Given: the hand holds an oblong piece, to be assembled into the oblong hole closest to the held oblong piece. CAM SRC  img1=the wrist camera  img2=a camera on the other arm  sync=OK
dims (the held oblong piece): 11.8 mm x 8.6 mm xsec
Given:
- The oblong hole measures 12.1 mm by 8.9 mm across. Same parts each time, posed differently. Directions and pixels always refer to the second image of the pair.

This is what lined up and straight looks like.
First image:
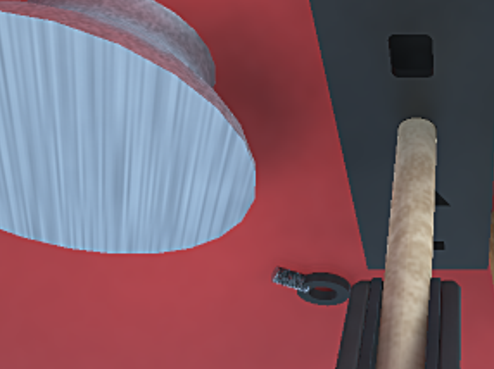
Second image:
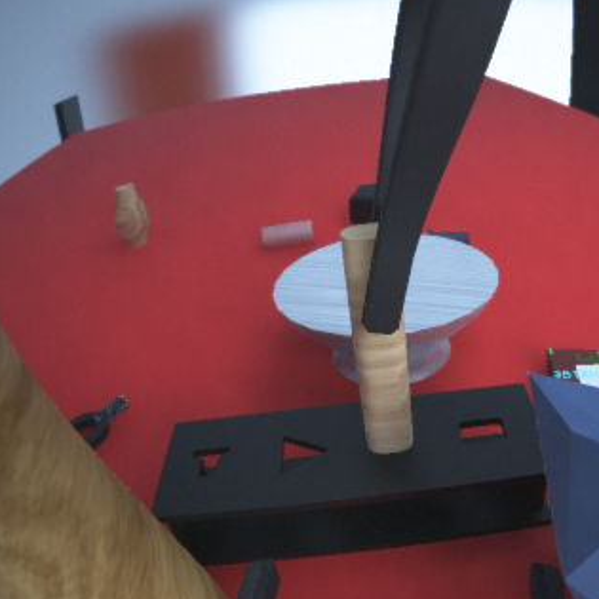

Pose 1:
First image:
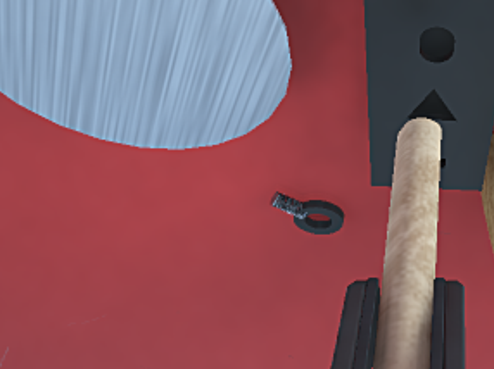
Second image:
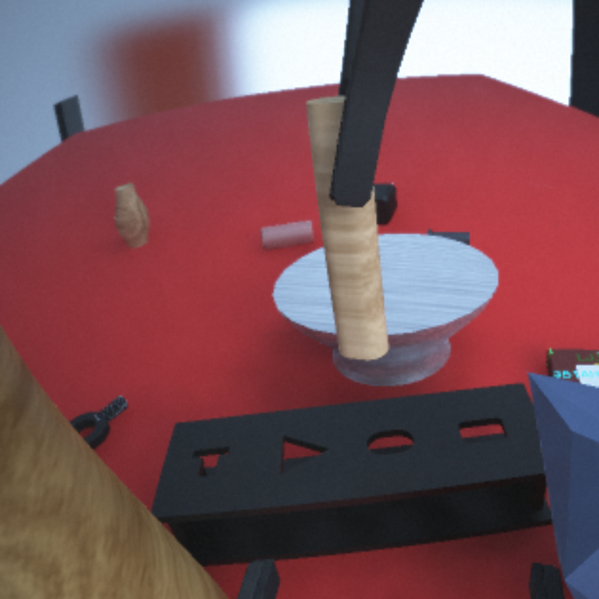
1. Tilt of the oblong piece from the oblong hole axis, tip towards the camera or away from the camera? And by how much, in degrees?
0°
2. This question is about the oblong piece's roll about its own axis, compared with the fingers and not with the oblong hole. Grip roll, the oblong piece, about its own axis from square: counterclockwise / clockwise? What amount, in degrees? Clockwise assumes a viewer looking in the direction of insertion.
29° clockwise
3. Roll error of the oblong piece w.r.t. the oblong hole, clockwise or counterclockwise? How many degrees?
24° clockwise
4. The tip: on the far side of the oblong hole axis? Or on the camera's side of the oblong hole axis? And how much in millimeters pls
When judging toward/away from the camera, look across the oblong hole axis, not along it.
3.1 mm to the far side
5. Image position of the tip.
(363, 348)

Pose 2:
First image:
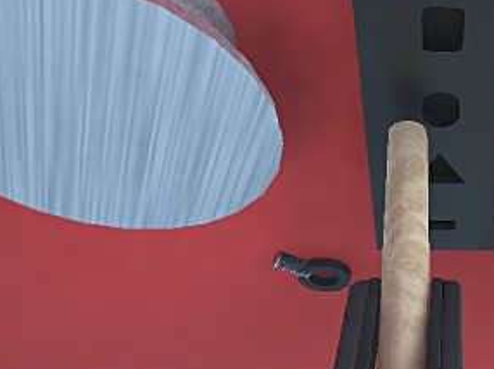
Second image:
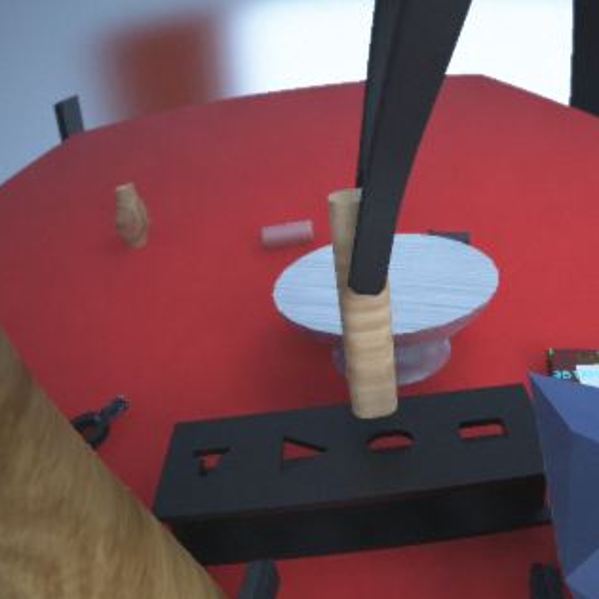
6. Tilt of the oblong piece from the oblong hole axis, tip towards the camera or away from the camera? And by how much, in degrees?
2° away
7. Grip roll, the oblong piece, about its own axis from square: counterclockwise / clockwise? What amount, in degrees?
3° counterclockwise
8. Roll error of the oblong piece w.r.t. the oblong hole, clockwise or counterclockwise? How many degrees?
5° counterclockwise
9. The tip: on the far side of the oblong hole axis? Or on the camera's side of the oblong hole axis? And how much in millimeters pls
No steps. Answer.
7.3 mm to the far side
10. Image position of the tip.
(374, 406)

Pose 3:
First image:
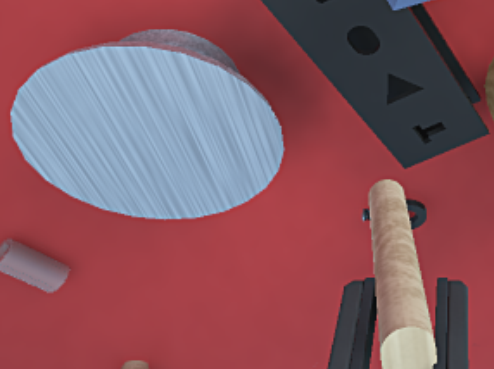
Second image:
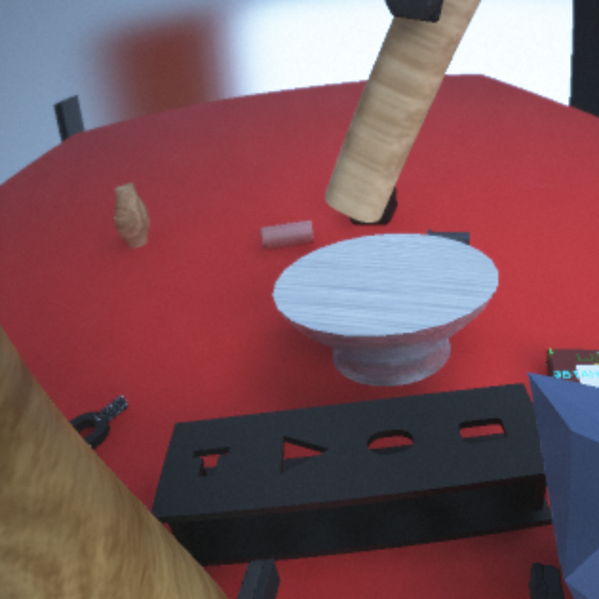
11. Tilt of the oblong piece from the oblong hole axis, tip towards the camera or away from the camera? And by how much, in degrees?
14° away
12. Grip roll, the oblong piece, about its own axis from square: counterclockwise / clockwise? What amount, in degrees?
5° counterclockwise
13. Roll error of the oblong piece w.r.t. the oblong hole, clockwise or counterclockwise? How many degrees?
24° clockwise
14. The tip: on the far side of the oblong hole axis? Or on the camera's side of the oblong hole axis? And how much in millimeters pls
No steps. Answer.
3.1 mm to the camera's side
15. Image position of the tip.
(353, 205)

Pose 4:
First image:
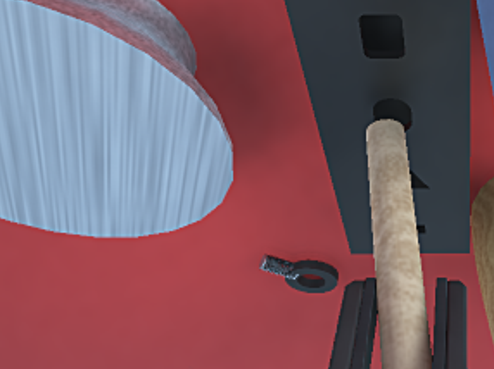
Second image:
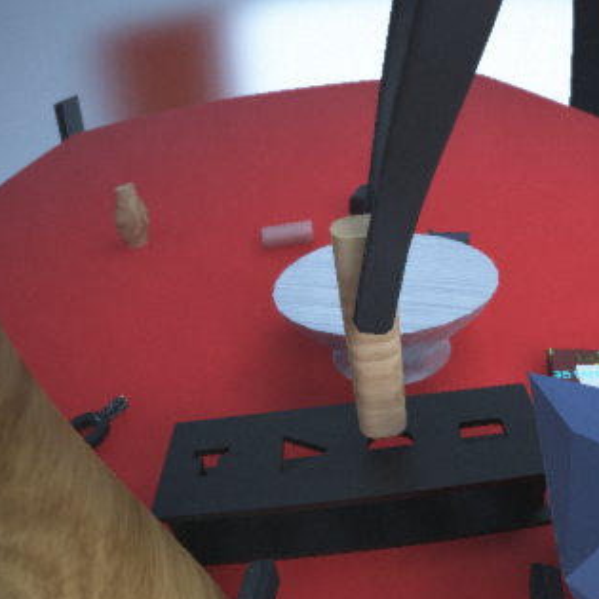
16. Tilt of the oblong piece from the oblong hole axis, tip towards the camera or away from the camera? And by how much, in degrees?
9° away
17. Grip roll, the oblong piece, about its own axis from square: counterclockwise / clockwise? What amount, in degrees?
0°
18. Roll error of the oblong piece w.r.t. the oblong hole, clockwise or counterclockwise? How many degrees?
0°
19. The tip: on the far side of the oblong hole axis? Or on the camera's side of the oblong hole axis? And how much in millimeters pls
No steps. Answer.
1.3 mm to the far side
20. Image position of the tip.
(383, 424)

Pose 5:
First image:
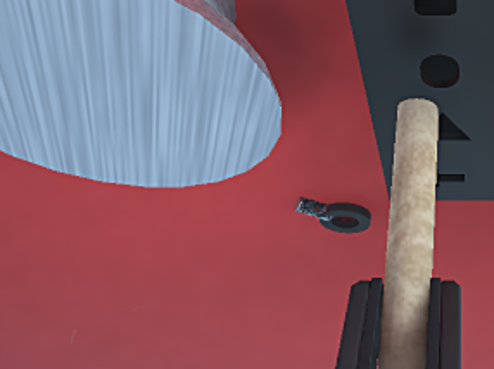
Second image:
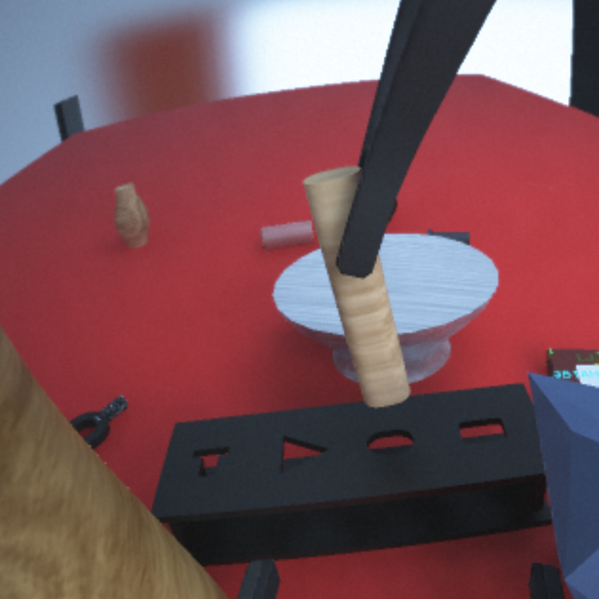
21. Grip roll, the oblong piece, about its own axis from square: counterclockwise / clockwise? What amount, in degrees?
0°
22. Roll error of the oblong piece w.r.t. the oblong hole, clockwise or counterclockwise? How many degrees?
1° clockwise
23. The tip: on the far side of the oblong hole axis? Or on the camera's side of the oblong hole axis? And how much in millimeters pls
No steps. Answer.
4.3 mm to the far side
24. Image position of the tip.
(387, 394)
